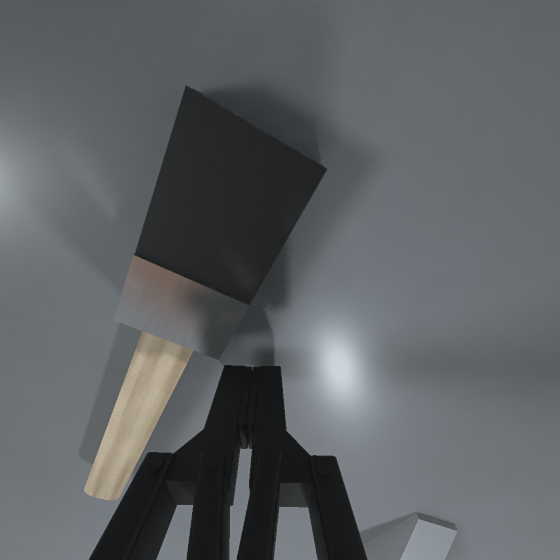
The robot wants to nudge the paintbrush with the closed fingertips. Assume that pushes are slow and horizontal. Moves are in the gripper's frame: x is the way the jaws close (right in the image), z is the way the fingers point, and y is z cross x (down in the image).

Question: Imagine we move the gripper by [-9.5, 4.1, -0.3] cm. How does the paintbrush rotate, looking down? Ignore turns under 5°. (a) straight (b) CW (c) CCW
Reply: b
